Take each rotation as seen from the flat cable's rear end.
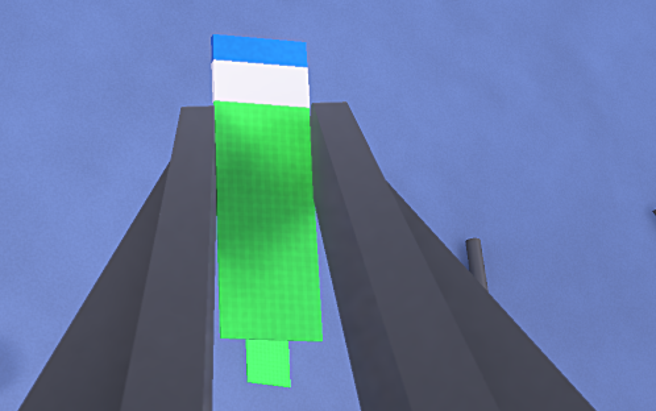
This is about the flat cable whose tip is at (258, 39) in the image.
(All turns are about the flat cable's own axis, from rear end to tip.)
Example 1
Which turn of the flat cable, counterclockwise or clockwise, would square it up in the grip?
counterclockwise
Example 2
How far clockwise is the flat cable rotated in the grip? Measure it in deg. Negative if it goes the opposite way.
+17
